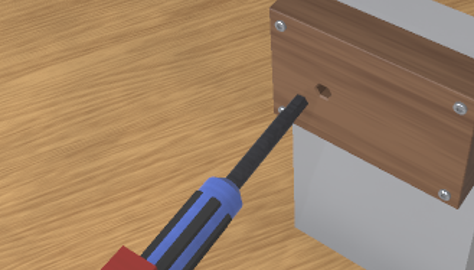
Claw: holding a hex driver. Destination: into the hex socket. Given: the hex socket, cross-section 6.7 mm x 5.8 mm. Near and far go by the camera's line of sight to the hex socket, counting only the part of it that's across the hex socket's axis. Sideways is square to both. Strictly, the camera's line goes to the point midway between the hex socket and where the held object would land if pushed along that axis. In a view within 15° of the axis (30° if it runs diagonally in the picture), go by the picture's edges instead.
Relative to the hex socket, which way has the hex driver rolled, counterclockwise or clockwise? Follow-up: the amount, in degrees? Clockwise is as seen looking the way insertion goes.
Hard to tell from this view: probably between 15 degrees clockwise and 20 degrees counterclockwise. I'd look again from closer, or from another side.

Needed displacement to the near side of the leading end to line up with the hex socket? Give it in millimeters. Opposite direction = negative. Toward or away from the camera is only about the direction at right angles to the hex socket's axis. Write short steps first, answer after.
Leading end at (301, 99), hex socket at (323, 92)
Gap along the axis ≈ 9.1 mm
Pushed straight in, it lands at (315, 85)
Its miss has a component of 0.1 px to the near side
Scale that way ≈ 1.55 px/mm
Offset = 0.1 / 1.55 = 0.1 mm
So: -0.1
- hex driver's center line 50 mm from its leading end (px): (221, 196)
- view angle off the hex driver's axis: 56 degrees
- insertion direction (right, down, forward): [0.60, -0.55, 0.57]
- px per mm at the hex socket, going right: 2.7
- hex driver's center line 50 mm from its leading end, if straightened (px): (216, 192)
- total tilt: 2 degrees
